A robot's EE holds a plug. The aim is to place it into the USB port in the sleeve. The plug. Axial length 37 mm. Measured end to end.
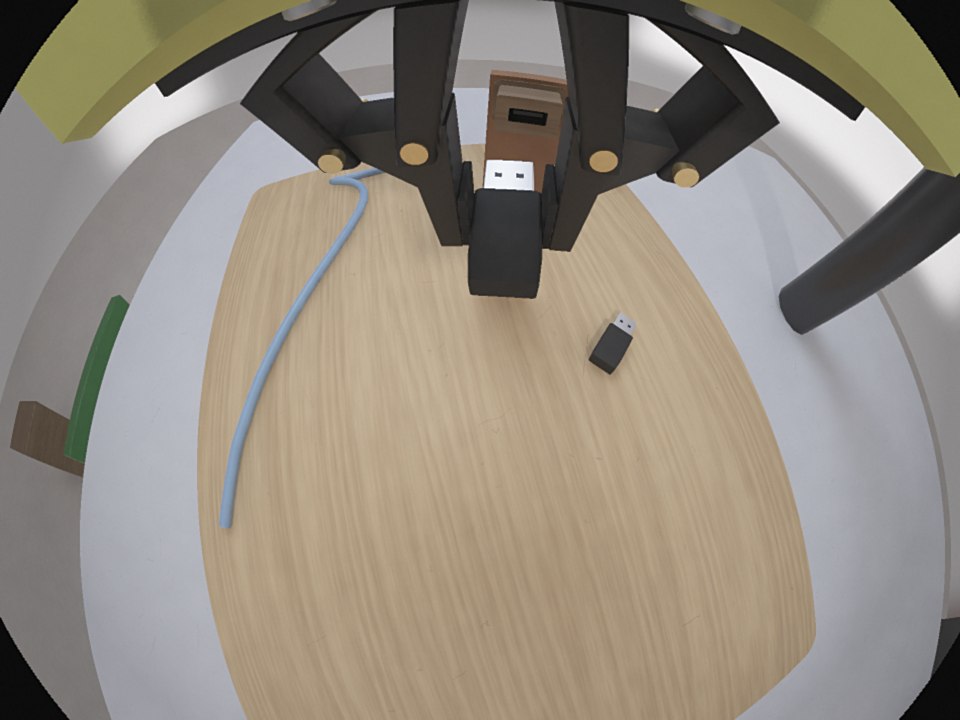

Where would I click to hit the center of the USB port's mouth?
[527, 116]

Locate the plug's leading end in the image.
[509, 166]

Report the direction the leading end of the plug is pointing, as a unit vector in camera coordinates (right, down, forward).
[0.07, -0.97, 0.22]

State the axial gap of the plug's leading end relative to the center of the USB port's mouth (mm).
32 mm

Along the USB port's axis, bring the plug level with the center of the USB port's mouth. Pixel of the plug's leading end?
[513, 123]

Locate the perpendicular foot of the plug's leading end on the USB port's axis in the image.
[527, 158]

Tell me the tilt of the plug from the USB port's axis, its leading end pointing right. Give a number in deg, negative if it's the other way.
-1

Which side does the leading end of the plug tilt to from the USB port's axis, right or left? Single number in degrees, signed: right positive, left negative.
-1

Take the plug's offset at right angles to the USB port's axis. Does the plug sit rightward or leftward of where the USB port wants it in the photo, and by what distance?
Leftward, 4 mm

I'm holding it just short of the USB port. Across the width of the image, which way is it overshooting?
To the left.

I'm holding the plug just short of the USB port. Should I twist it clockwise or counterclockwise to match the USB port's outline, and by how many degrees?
Clockwise, 4 degrees.

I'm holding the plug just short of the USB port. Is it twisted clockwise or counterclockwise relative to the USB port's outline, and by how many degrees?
Counterclockwise, 4 degrees.

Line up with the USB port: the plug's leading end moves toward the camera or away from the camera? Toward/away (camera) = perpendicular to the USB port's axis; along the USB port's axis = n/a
Toward

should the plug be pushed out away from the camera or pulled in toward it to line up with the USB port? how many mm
pulled in toward the camera, 3 mm

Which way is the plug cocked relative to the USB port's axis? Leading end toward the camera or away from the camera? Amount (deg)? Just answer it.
Toward, 14 deg

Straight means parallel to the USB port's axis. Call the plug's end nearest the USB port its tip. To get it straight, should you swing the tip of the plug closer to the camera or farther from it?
farther
